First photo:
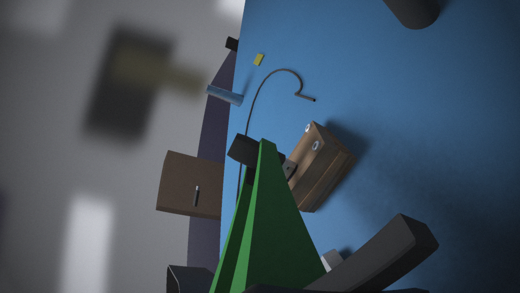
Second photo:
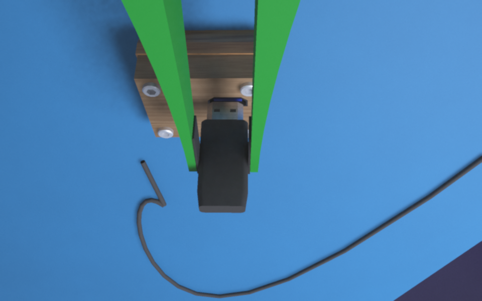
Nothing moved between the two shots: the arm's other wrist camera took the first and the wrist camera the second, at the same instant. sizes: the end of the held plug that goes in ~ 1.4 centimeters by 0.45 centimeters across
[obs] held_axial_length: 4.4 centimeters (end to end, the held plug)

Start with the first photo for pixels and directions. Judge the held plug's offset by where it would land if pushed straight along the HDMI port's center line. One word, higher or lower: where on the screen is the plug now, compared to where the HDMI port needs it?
higher
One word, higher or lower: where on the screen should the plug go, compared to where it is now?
lower
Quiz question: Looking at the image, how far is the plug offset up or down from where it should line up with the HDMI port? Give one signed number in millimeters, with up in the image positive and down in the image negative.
+0.8 mm
